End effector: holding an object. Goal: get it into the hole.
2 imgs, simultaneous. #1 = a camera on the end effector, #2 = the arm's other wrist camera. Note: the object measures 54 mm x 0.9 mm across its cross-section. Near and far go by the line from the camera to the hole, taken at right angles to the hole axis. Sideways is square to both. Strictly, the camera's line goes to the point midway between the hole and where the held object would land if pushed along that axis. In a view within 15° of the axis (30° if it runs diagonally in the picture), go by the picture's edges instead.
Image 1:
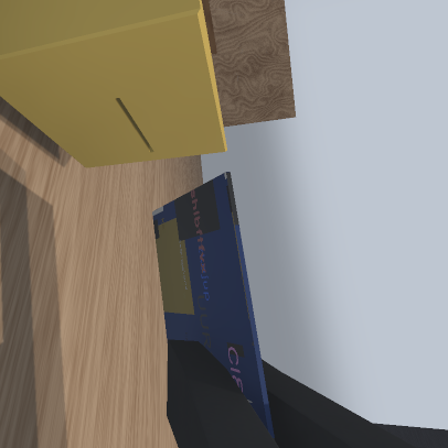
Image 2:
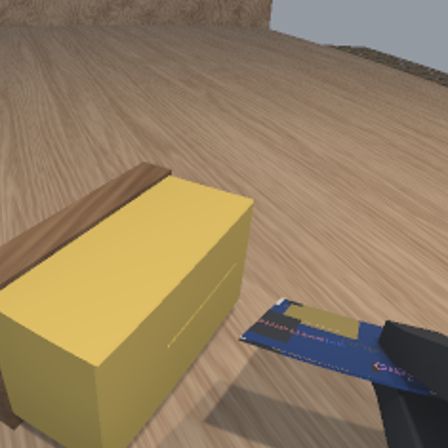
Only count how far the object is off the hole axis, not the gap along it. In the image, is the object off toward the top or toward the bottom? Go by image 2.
Top
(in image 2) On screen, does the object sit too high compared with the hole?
Yes
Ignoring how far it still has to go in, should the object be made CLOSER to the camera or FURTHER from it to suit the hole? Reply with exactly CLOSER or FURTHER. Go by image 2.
FURTHER
